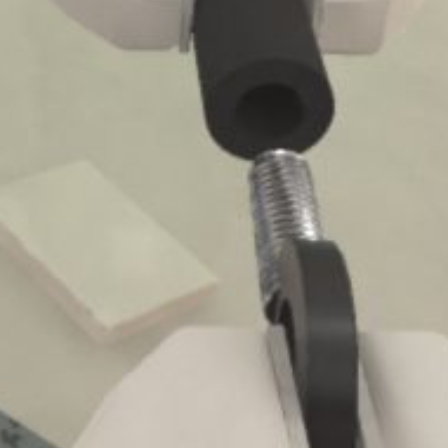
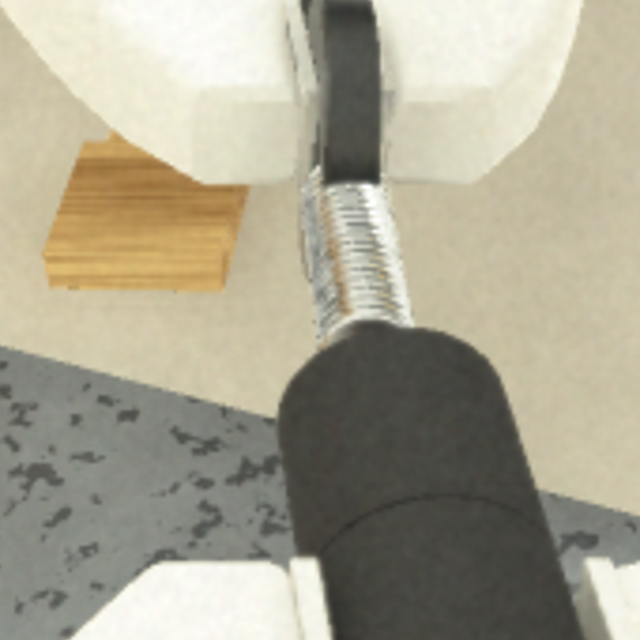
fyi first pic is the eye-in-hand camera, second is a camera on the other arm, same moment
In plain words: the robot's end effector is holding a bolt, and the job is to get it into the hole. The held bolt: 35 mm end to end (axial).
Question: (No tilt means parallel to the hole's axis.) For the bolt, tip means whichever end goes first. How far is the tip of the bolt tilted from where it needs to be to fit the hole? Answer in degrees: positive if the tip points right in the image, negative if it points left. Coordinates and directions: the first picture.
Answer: +3°
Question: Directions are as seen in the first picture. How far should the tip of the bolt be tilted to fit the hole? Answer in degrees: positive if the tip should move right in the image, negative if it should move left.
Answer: -3°
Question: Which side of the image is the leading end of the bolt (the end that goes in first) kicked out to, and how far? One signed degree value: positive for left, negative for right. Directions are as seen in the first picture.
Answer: -3°
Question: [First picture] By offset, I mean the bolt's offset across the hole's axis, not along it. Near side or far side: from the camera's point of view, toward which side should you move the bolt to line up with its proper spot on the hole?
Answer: Near side
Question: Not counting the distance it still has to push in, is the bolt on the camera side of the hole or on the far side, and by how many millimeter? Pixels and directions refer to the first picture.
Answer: On the far side, 1.5 mm.
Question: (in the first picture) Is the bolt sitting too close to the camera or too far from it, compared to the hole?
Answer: Too far
